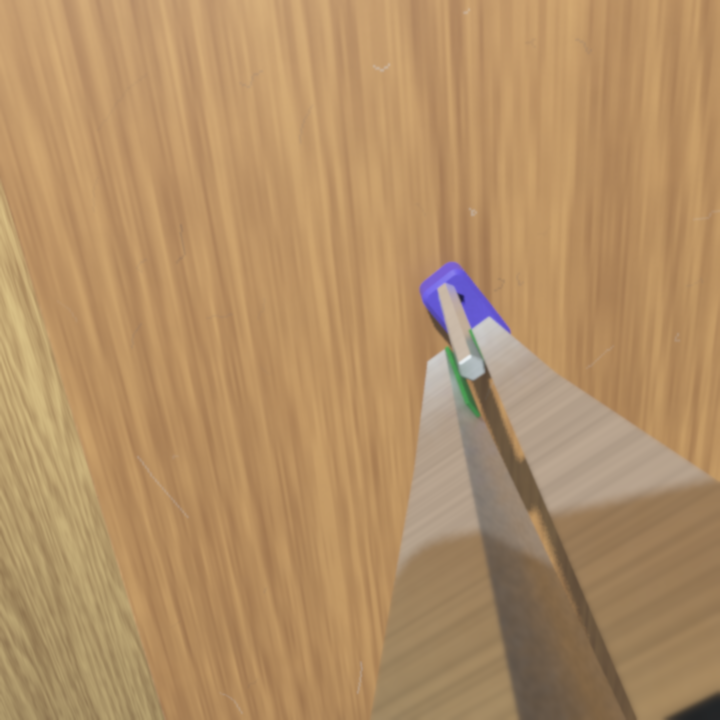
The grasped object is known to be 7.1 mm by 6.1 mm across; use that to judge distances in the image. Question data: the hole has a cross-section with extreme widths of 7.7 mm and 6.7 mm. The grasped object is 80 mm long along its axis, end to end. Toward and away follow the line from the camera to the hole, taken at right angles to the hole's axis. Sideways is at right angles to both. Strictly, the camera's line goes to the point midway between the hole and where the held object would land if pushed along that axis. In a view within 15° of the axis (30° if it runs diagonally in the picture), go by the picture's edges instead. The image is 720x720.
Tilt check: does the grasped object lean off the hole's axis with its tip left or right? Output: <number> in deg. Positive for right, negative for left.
+2
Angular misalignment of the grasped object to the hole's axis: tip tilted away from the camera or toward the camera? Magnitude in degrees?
Away, 2°
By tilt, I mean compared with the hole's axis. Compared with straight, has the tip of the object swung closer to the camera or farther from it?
farther
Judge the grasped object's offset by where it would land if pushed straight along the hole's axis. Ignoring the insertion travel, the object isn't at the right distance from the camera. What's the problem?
It's too close to the camera.
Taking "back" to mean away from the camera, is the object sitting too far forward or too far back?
too far forward
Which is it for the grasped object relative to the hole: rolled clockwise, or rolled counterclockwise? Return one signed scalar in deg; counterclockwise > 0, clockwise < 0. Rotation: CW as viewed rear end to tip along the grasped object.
-1
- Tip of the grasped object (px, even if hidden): (446, 291)
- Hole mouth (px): (456, 301)
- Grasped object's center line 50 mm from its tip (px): (459, 332)
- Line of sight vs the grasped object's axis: 14°
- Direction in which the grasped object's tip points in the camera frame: [0.06, -0.34, 0.94]
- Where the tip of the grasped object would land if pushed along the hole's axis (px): (443, 286)
